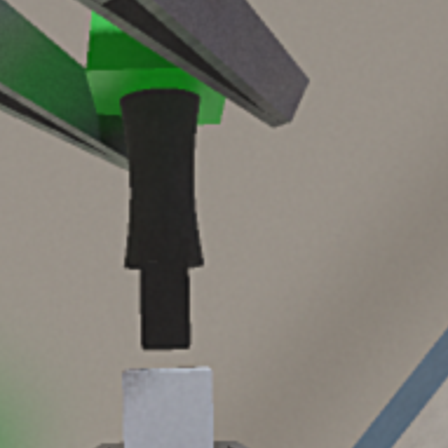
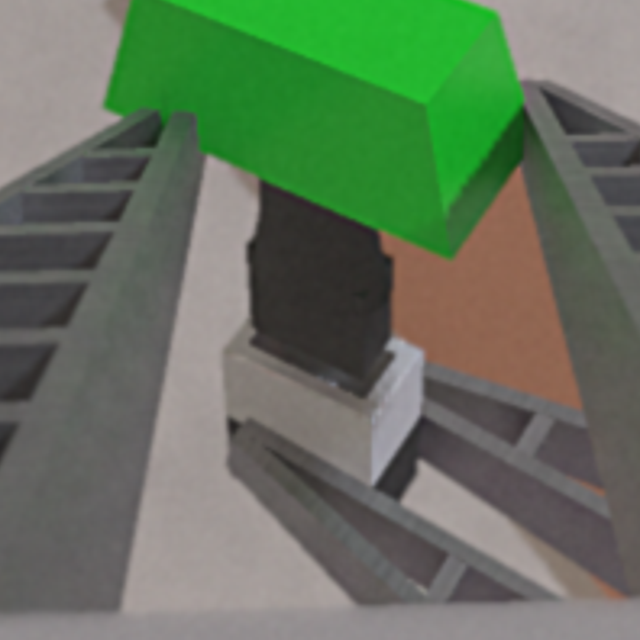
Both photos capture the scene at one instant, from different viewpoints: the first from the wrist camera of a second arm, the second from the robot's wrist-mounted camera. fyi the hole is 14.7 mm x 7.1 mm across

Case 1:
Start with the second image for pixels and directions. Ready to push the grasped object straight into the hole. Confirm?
Yes. It's lined up and straight, so slide it straight in.
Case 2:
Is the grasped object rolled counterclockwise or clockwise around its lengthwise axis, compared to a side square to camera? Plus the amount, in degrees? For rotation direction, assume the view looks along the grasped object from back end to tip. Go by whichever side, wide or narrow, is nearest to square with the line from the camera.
Clockwise, 32°
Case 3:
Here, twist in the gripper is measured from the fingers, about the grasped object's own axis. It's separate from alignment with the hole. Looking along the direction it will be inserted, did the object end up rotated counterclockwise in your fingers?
No
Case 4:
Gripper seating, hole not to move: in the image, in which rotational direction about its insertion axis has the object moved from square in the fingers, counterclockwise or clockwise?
Clockwise
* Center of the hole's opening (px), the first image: (166, 368)
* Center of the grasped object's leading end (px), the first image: (166, 349)
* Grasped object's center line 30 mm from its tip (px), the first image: (160, 118)
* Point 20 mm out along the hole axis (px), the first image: (163, 214)
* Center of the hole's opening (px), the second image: (321, 349)
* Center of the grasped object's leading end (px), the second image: (321, 335)
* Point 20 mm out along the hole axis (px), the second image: (319, 226)
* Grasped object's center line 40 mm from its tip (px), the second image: (315, 66)
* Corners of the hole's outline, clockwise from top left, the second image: (280, 299), (397, 353), (365, 401), (246, 344)
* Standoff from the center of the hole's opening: 2.4 mm
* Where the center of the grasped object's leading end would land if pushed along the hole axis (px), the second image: (321, 349)
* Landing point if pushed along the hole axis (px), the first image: (166, 368)
